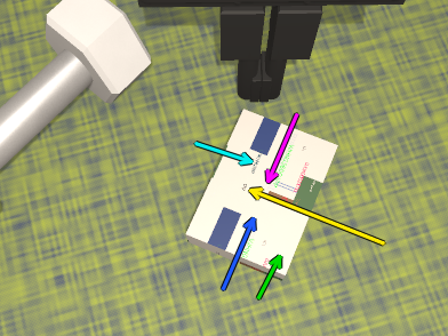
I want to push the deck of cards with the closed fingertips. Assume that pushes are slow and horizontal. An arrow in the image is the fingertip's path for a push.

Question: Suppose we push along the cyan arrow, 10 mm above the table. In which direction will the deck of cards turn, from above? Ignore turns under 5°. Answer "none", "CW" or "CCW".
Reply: CW
